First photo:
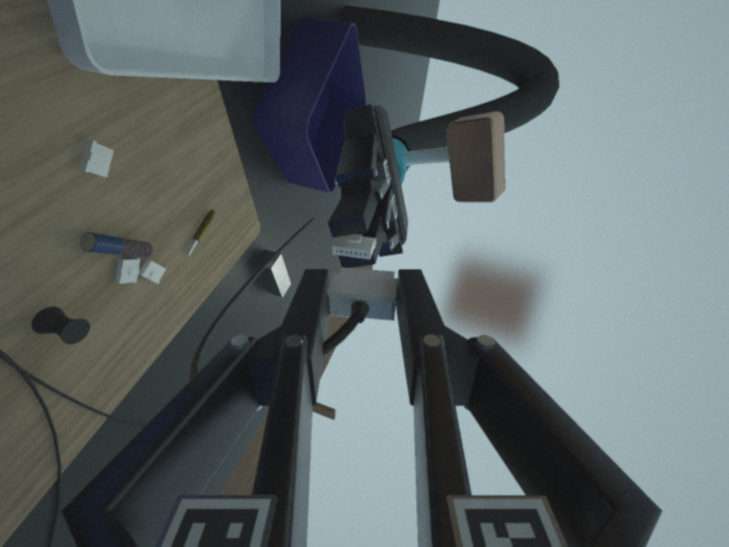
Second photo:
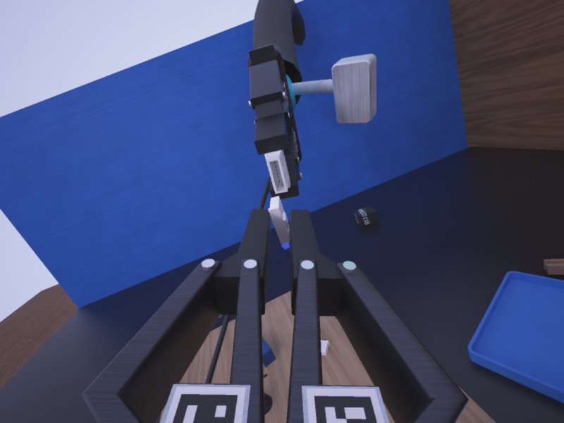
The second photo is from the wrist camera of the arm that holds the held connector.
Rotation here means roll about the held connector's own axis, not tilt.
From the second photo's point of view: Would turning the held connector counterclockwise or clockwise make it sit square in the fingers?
Clockwise

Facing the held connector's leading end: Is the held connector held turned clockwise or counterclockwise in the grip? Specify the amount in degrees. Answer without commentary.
Clockwise, 18°

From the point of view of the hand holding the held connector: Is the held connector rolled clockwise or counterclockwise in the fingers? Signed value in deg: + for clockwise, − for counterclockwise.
-18
